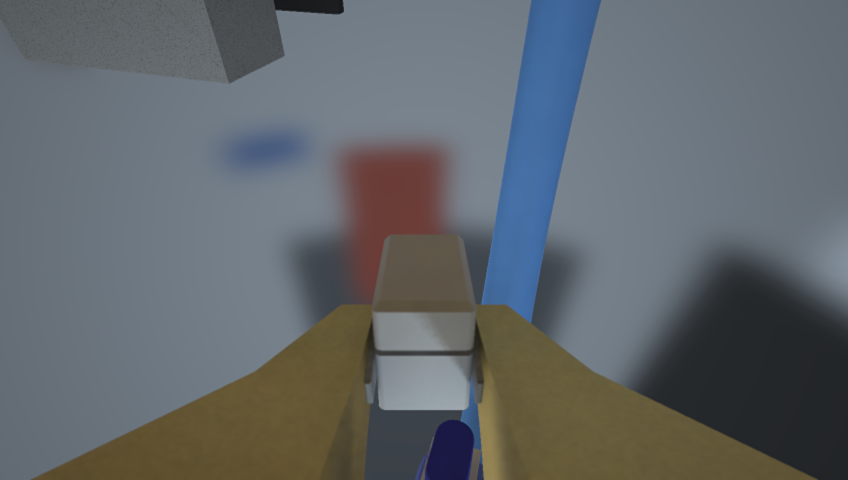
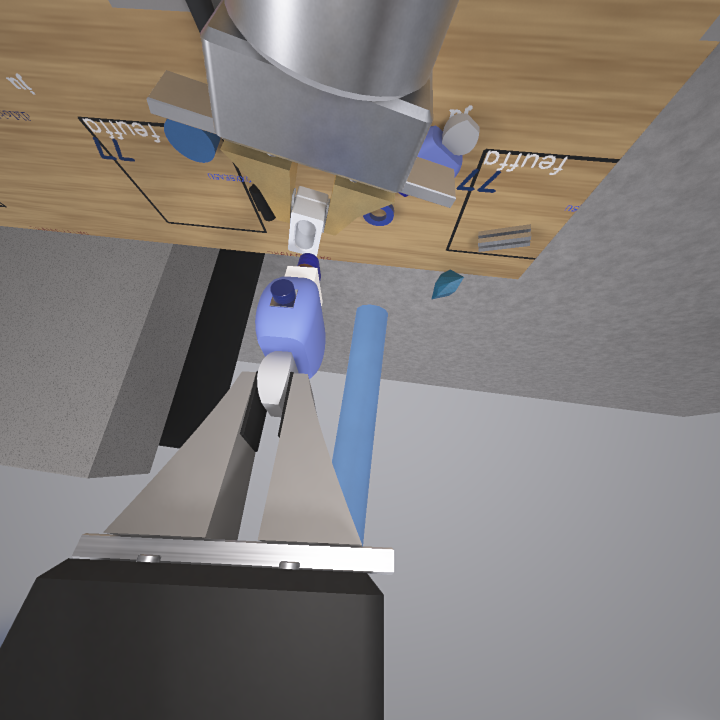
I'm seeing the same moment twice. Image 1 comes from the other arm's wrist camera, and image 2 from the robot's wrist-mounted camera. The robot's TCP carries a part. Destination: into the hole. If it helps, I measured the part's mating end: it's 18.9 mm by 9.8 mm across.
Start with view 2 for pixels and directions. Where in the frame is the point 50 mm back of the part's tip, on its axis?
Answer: (289, 350)
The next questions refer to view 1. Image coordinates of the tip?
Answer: (451, 451)
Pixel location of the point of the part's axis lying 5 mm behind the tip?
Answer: (449, 465)
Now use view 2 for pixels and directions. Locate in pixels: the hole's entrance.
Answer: (304, 236)
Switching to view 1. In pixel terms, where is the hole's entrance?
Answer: (424, 358)
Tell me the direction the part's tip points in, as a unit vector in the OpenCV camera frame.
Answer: [0.04, -0.89, -0.45]
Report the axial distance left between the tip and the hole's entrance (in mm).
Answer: 25 mm
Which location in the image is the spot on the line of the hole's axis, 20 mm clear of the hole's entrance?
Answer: (424, 420)
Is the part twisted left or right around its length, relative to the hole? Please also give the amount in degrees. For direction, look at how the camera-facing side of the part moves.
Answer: left, 15.7 degrees
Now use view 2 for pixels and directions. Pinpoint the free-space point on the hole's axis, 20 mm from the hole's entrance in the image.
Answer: (298, 262)
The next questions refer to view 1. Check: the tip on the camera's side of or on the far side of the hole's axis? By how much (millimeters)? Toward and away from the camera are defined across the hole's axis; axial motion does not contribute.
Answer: camera's side, 4 mm
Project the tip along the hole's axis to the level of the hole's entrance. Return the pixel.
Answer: (455, 374)
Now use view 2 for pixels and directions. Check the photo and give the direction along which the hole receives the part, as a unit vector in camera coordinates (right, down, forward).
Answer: [0.07, -0.87, 0.48]
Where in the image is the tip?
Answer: (310, 267)
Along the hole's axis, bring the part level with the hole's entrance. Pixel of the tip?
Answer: (317, 233)
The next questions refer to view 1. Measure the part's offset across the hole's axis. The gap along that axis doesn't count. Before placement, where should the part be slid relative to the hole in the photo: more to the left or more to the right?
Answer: It should be slid more to the left.
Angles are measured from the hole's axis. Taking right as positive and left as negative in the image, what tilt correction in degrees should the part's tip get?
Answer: -2.0°
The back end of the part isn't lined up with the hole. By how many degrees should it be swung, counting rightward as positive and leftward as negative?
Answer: +2.0°
